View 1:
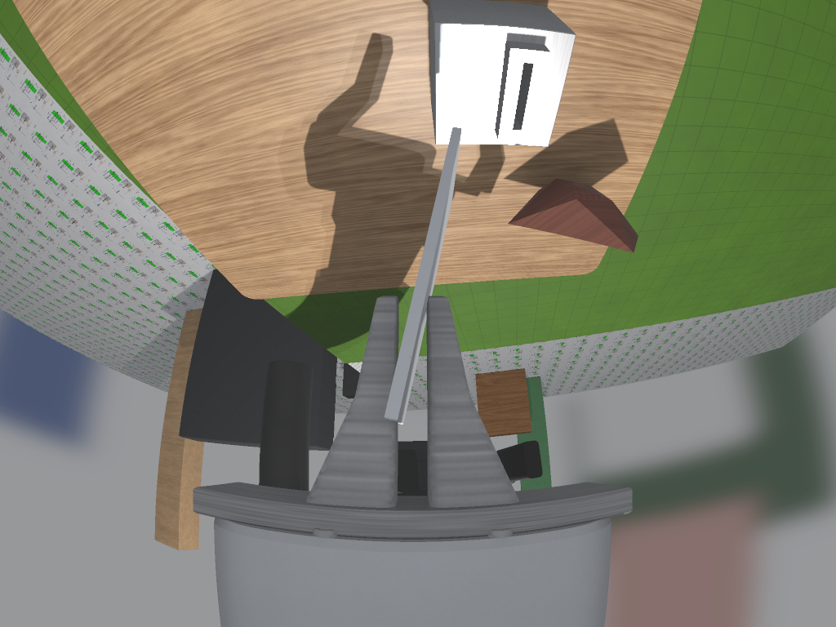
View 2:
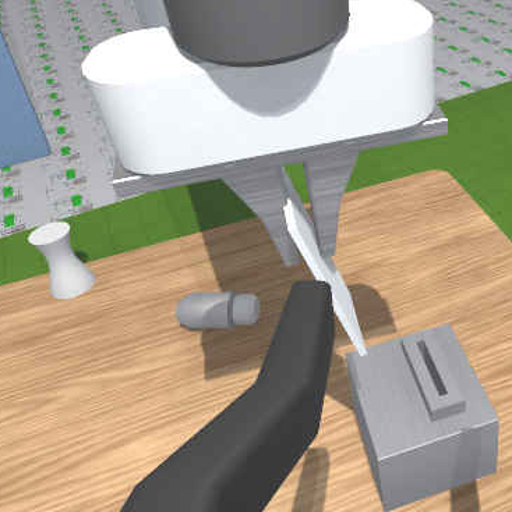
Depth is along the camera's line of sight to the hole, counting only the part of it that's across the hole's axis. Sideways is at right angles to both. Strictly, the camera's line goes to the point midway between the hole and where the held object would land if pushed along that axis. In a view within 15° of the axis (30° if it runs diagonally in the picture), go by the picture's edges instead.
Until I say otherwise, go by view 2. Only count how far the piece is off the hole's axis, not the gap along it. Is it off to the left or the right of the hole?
left
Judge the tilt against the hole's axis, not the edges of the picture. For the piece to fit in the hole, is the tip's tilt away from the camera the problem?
Yes
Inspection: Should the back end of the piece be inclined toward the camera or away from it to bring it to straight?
The back end should be inclined 10° away from the camera.
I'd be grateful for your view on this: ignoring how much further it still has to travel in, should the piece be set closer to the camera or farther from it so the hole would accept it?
farther
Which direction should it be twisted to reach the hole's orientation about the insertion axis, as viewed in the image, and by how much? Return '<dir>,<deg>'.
counterclockwise,3
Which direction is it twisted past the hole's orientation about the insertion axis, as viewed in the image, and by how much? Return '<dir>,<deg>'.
clockwise,3
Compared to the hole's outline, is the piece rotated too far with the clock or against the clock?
with
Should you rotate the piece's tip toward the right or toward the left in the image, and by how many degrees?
Toward the left, 12°
